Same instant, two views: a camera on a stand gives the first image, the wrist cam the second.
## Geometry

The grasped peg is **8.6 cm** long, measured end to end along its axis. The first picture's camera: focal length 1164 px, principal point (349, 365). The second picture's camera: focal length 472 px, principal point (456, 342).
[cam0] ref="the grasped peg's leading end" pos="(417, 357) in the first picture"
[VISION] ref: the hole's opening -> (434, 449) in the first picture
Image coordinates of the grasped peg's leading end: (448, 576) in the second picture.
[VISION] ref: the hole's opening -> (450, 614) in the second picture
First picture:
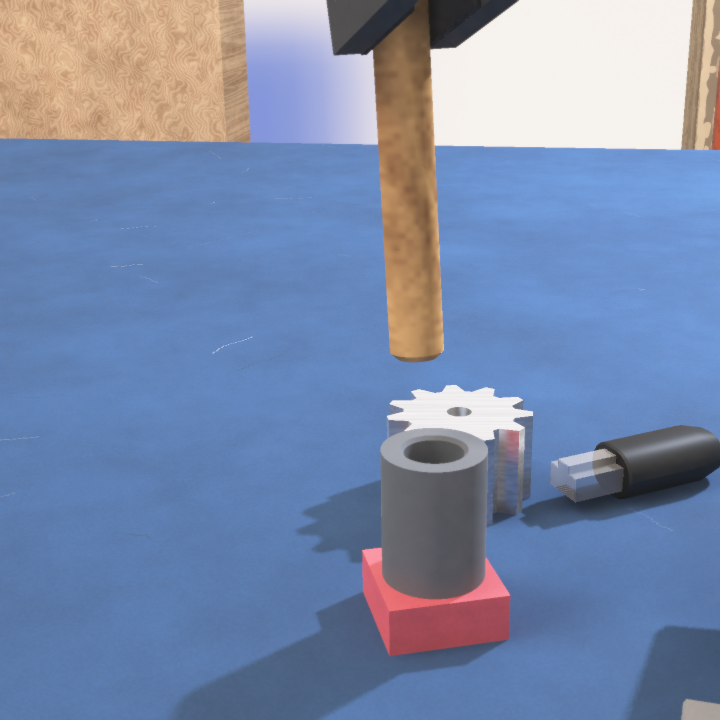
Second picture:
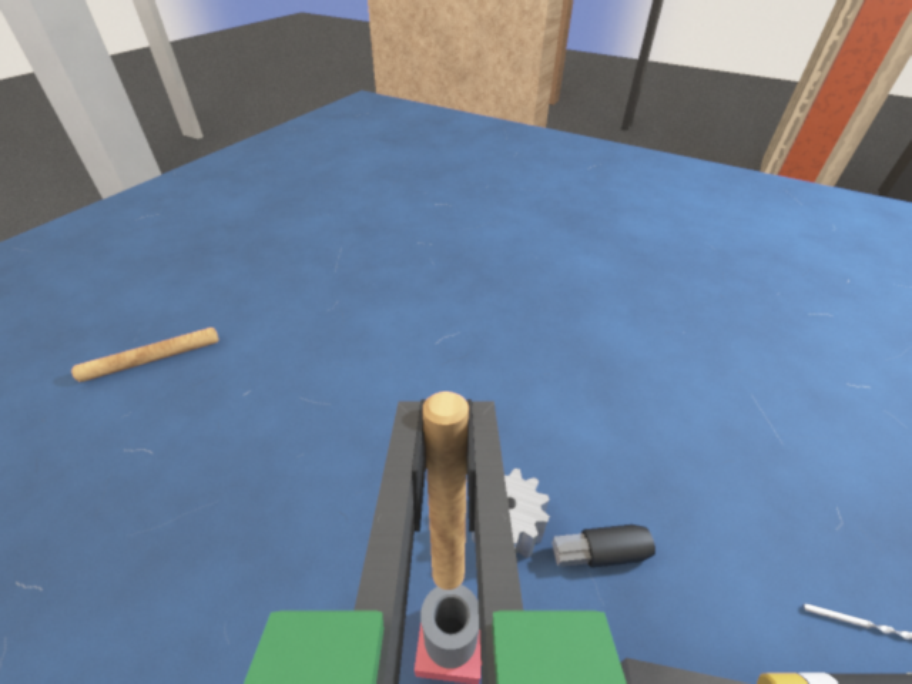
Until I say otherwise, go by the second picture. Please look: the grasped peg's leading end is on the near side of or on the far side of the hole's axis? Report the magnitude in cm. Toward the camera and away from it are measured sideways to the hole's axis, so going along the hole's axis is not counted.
far side, 0.72 cm
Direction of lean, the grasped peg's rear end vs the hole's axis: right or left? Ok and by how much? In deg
left, 0.5 degrees
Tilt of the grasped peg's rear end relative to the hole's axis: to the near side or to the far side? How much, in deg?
far side, 6.6 degrees
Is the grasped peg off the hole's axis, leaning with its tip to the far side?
no
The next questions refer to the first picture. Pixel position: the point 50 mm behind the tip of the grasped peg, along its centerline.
(404, 112)
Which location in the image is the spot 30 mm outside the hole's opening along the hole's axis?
(434, 312)
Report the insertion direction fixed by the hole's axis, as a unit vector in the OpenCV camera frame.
[0.02, 0.94, 0.35]
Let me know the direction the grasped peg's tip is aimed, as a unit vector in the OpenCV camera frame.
[0.06, 0.97, 0.25]
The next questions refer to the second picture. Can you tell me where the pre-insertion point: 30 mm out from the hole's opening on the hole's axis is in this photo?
(451, 585)
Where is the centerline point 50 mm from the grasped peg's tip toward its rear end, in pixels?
(446, 491)
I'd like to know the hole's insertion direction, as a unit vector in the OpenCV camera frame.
[-0.01, 0.72, 0.69]
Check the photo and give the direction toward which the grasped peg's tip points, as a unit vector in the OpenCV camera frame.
[0.00, 0.80, 0.61]
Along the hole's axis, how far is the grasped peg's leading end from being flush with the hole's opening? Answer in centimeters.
1.81 cm
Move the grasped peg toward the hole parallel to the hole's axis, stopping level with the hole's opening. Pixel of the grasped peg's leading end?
(448, 593)
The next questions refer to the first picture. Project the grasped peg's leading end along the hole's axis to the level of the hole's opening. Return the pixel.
(417, 436)
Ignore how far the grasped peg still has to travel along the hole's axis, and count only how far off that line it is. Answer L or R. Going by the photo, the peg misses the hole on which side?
L
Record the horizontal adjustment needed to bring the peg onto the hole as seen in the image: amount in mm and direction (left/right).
3.5 mm right
